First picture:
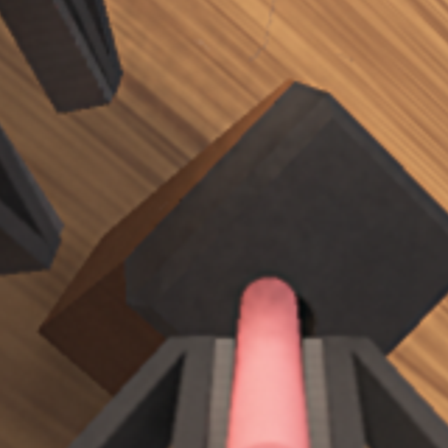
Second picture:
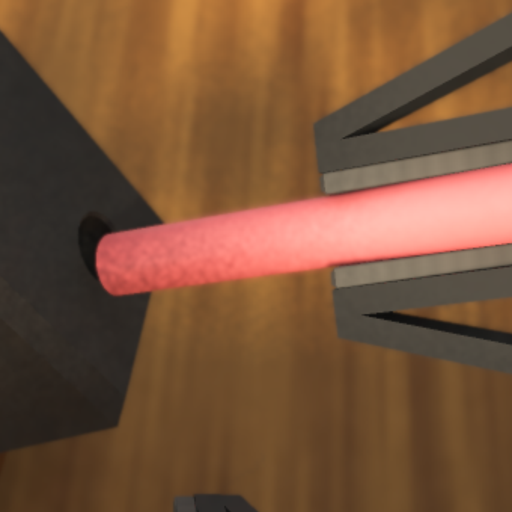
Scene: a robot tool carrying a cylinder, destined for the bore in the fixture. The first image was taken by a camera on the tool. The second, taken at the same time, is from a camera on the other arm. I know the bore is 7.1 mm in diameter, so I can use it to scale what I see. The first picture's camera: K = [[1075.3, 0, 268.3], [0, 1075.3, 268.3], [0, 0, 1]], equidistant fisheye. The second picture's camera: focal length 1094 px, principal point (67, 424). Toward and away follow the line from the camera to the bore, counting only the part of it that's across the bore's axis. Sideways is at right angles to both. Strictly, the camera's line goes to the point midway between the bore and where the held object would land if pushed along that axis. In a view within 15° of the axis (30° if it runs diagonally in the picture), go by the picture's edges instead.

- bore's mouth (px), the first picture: (284, 325)
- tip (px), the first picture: (268, 304)
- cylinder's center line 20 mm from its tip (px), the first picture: (268, 360)
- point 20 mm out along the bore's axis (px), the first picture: (316, 381)
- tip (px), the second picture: (114, 264)
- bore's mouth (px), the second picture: (102, 248)
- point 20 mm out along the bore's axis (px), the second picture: (276, 187)
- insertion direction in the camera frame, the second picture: [-0.77, 0.18, 0.62]
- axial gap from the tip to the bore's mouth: 3.1 mm
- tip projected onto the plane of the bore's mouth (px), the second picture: (89, 273)
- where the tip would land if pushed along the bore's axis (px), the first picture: (264, 297)
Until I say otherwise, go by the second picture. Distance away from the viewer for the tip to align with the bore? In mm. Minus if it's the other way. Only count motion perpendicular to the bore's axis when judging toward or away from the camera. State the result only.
3.6
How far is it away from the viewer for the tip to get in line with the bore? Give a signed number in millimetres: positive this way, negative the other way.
3.6
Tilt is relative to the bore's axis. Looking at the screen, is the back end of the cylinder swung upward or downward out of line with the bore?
downward
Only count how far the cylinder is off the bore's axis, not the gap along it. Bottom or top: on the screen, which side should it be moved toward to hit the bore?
top
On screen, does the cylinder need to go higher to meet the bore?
Yes
